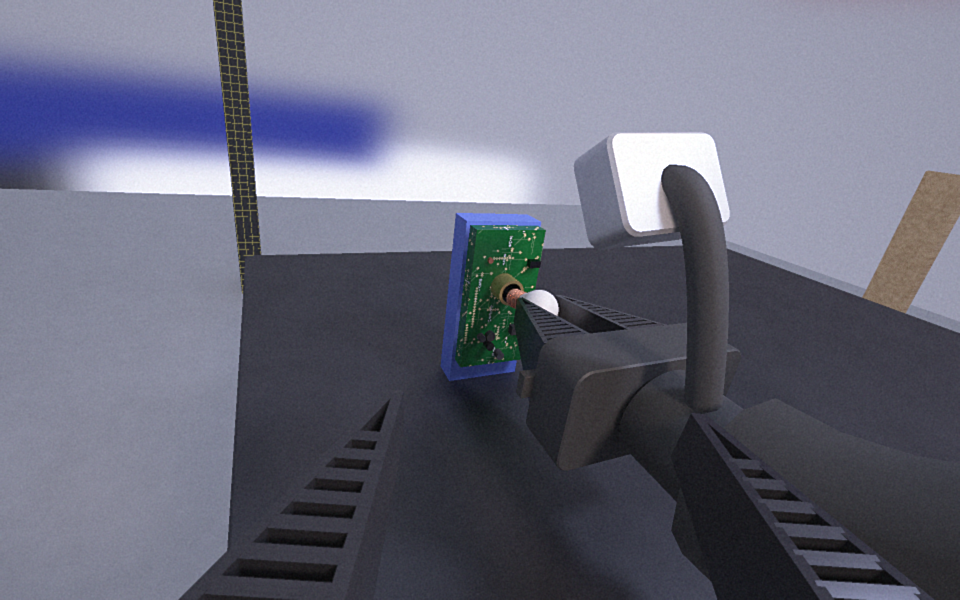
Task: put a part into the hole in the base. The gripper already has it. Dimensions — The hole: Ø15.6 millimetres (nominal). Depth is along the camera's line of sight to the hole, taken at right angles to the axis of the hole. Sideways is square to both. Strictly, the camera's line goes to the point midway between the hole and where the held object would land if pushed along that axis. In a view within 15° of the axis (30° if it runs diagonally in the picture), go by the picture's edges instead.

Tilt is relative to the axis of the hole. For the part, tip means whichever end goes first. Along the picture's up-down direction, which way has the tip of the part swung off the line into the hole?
Downward
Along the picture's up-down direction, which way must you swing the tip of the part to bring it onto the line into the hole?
Upward
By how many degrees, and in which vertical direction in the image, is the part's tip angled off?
10° down
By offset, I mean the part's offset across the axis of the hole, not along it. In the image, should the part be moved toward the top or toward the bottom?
Top
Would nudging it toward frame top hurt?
No
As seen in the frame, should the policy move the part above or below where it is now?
Above
